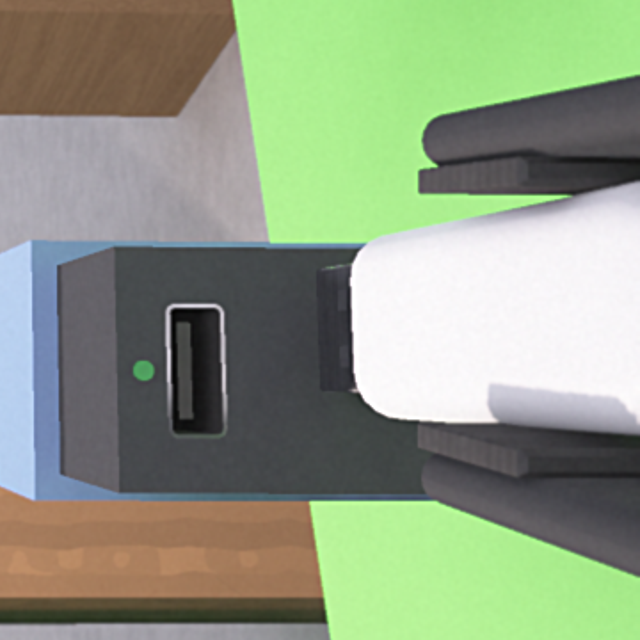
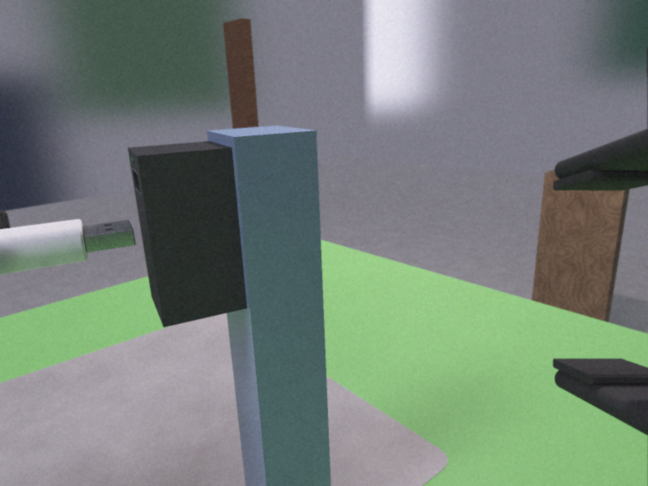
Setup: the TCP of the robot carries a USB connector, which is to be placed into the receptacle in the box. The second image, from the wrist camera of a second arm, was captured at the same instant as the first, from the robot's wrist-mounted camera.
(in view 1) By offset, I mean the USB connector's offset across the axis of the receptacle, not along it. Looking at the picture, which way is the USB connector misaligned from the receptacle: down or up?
Up
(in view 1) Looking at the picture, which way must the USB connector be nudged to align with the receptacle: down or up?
Down
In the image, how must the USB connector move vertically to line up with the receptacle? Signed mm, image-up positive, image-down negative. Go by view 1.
-3 mm
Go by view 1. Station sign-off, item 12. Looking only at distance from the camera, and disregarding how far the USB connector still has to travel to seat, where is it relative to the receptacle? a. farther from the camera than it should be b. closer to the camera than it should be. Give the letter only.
a
